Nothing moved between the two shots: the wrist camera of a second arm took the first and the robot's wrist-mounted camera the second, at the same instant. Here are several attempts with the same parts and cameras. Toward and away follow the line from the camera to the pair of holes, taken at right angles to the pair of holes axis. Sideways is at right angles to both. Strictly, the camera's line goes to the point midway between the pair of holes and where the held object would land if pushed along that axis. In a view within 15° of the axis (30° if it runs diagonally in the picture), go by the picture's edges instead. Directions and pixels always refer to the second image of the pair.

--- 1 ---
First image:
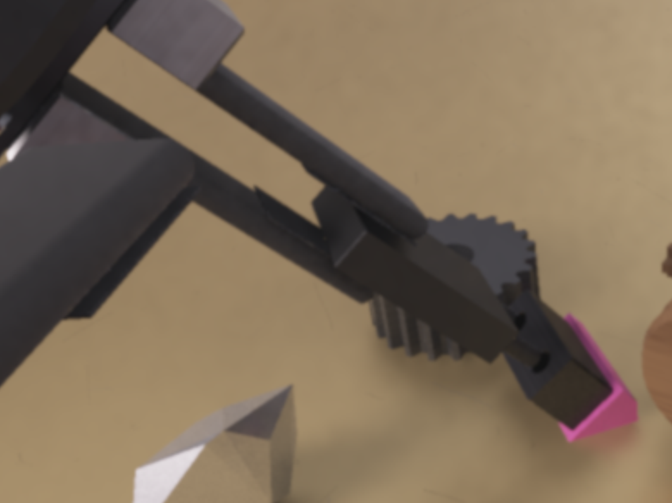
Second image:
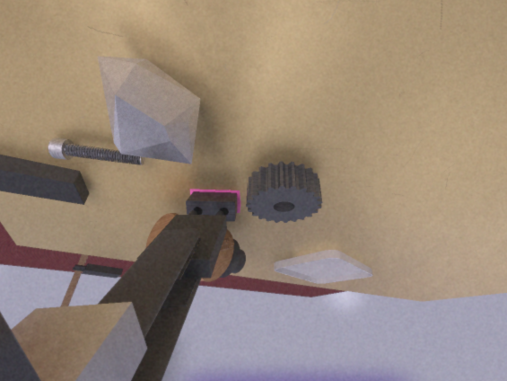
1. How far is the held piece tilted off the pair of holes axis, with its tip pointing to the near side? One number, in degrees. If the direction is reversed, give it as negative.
-2.7
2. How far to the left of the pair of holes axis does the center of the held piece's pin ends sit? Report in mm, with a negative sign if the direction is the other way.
1.9
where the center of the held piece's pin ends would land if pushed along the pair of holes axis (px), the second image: (208,211)

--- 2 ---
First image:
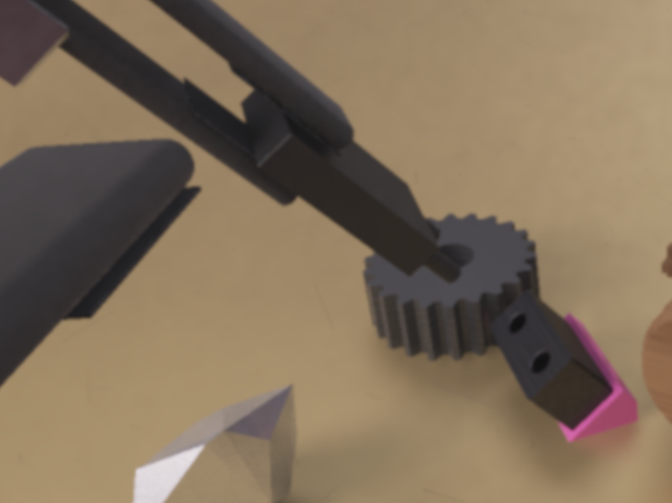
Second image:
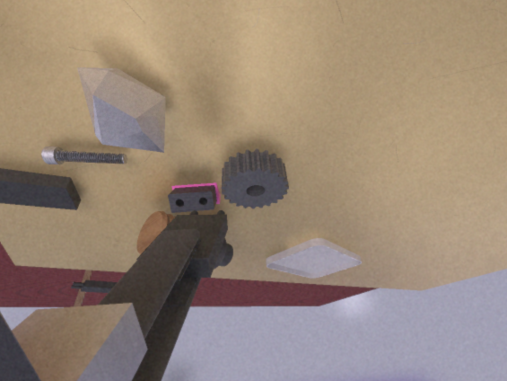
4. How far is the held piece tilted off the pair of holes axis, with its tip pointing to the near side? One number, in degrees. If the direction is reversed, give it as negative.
2.7
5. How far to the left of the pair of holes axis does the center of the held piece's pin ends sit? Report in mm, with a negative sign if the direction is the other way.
-15.7
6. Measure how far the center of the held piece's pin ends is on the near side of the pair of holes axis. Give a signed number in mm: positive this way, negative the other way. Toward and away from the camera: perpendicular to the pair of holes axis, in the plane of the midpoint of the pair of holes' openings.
10.5
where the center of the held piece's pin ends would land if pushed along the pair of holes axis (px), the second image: (213,200)
